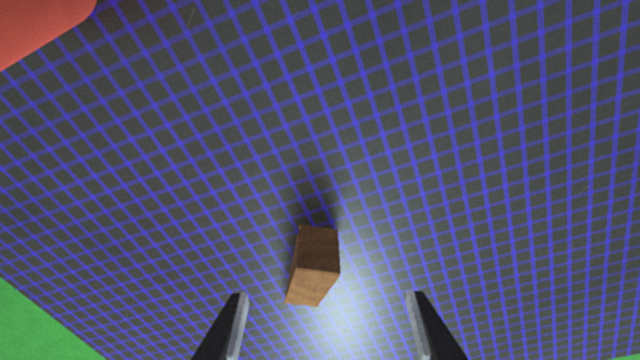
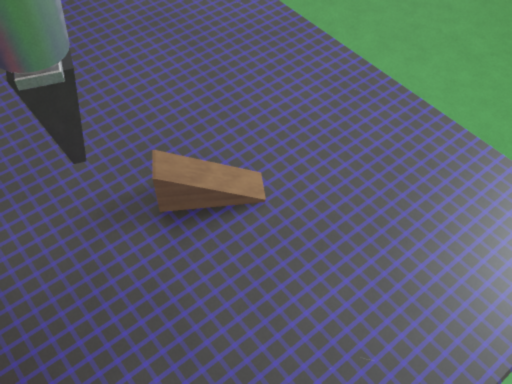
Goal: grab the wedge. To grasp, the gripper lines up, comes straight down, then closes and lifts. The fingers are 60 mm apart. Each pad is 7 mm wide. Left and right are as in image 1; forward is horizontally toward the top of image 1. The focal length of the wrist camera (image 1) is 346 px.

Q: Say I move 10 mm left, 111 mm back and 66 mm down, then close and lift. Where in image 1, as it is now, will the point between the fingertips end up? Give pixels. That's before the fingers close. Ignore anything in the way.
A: [310, 323]

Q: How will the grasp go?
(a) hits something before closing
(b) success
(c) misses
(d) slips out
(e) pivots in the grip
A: c

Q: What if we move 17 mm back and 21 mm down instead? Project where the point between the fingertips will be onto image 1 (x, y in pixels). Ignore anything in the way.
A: [325, 282]

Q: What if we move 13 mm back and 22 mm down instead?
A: [326, 275]
